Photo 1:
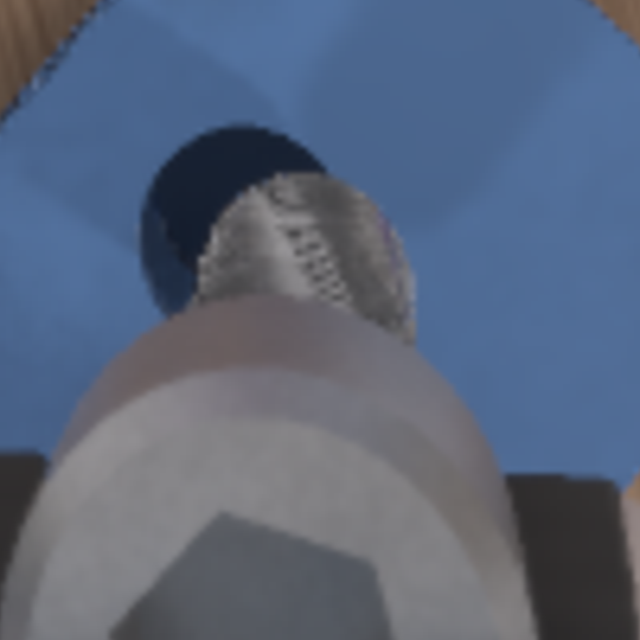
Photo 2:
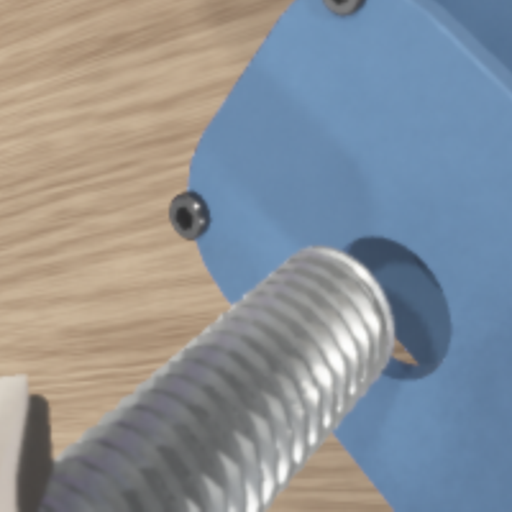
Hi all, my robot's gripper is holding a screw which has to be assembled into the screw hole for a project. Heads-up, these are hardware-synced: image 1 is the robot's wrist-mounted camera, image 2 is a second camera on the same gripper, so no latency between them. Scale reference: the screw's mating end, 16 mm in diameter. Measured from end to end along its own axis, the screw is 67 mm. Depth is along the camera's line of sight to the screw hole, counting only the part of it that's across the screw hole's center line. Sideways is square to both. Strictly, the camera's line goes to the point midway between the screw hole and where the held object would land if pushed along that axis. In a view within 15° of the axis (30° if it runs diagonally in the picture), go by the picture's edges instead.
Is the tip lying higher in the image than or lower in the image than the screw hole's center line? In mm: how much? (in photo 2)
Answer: higher, 3 mm

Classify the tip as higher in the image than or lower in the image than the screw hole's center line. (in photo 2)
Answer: higher

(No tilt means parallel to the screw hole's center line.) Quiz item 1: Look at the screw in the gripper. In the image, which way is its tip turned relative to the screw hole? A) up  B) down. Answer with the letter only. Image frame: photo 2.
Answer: A

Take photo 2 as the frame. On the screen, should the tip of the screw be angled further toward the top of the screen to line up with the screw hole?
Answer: No
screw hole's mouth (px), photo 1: (244, 241)
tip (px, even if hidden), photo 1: (307, 281)
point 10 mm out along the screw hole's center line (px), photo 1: (242, 271)
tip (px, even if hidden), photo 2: (337, 311)
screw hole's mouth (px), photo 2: (388, 307)
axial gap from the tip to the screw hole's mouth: 11 mm
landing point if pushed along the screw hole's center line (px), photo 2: (386, 268)
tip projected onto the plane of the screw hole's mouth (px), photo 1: (304, 246)

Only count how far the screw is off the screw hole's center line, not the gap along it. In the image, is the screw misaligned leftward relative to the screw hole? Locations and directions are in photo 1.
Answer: No

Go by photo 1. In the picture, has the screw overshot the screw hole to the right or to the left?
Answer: It has overshot to the right.
